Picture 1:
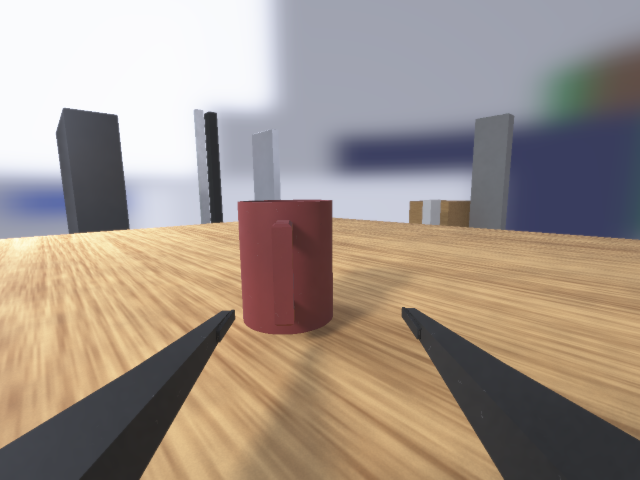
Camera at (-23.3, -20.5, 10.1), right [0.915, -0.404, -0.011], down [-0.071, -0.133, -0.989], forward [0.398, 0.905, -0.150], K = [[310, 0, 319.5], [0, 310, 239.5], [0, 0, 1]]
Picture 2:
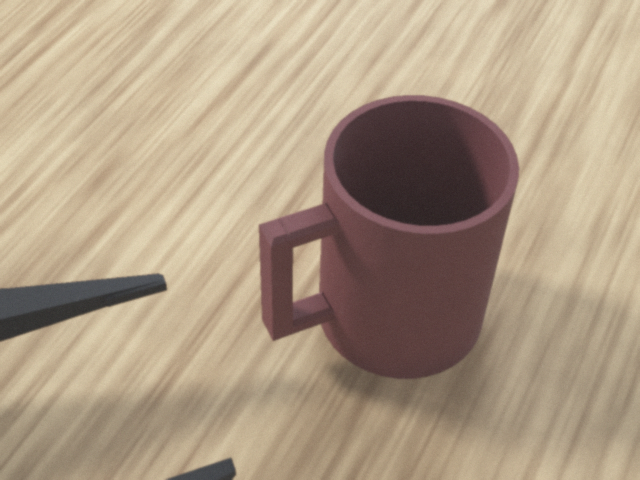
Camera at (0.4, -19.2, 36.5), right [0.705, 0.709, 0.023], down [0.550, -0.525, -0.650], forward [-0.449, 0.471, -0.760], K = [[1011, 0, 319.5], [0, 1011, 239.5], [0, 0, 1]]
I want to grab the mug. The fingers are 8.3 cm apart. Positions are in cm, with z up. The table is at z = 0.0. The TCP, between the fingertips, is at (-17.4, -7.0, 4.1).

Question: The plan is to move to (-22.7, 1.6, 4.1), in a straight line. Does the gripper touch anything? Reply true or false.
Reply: true

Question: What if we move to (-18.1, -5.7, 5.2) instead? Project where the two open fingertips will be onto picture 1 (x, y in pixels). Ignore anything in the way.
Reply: (215, 287) and (374, 285)

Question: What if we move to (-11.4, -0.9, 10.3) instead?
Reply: (302, 189) and (416, 187)

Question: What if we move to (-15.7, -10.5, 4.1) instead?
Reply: (290, 336) and (487, 333)

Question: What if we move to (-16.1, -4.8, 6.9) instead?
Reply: (251, 250) and (397, 248)

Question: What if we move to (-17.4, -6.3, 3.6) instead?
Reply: (233, 318) and (392, 316)

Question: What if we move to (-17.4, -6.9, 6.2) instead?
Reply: (233, 273) and (402, 271)

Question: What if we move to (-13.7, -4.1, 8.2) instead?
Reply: (286, 223) and (421, 222)
